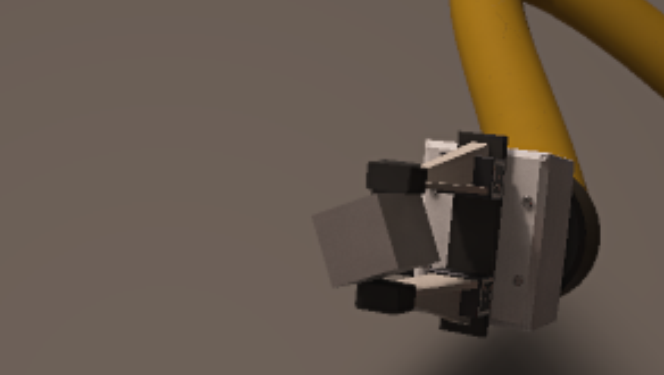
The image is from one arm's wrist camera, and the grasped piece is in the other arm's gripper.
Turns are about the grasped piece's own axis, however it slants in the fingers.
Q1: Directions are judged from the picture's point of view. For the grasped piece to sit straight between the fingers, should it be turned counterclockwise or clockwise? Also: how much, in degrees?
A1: clockwise, 23 deg
